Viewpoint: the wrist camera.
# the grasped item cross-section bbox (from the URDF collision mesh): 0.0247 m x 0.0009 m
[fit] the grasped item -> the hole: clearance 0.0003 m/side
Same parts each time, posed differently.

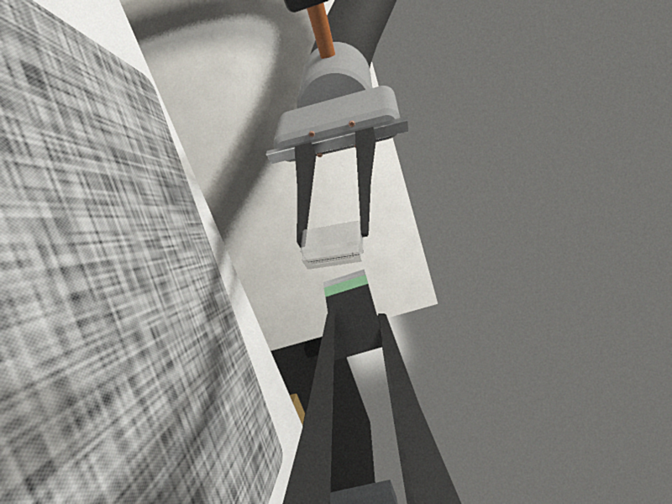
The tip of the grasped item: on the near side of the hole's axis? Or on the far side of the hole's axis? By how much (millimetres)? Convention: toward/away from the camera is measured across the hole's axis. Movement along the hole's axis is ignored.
0.5 mm to the far side
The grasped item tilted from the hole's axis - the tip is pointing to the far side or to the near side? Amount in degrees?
6° to the far side
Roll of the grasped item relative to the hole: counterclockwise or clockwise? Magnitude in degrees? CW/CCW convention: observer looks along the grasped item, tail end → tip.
1° counterclockwise
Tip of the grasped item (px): (343, 276)

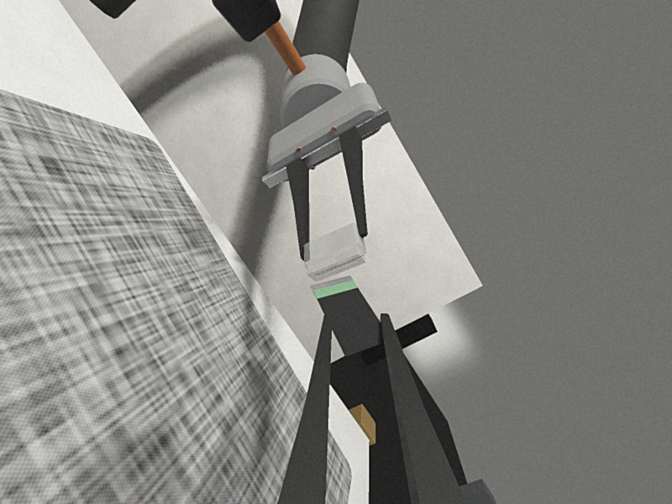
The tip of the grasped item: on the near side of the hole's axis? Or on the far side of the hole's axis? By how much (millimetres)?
1.7 mm to the far side
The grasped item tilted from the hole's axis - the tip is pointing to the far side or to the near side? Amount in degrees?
8° to the far side
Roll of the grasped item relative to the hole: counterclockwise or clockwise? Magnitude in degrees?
39° clockwise
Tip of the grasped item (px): (330, 280)
